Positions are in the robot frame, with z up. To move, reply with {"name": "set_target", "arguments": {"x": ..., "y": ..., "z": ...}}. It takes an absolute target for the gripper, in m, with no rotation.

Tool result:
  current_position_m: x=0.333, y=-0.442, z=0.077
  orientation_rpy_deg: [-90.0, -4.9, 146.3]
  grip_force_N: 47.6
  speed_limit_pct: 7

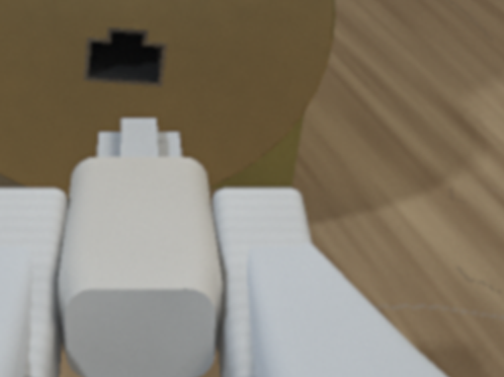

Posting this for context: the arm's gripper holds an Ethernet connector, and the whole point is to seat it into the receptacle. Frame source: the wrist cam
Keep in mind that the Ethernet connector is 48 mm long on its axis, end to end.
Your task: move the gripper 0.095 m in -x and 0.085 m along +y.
{"name": "set_target", "arguments": {"x": 0.238, "y": -0.357, "z": 0.077}}
